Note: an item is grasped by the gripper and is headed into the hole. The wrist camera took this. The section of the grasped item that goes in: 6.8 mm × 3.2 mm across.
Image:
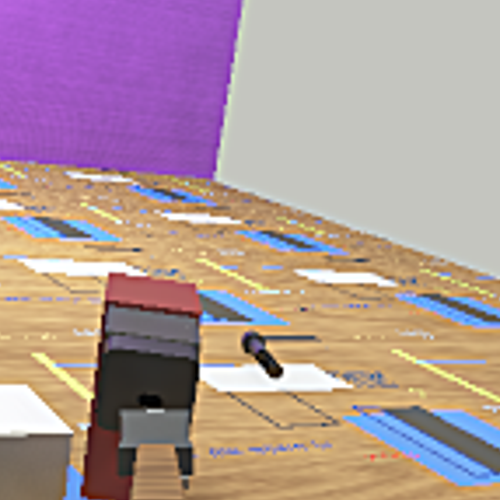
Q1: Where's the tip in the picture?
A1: (154, 411)
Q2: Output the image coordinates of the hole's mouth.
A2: (150, 401)
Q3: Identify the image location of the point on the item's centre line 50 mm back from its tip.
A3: (156, 485)
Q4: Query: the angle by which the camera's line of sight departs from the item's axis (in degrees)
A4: 19 degrees
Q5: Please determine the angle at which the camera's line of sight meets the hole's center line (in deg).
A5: 19 degrees
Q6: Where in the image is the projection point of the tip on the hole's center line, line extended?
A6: (150, 415)
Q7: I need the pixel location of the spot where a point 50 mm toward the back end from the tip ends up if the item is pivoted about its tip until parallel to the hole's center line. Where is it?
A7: (156, 485)
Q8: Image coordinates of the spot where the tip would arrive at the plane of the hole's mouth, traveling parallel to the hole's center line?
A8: (154, 397)
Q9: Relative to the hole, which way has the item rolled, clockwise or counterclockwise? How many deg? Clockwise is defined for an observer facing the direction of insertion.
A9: Hard to tell from this view: probably between 23 degrees clockwise and 12 degrees counterclockwise. A closer look or another angle would help.
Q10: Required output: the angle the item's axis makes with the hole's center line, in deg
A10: 0 degrees
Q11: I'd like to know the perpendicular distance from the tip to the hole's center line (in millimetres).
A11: 1.5 mm
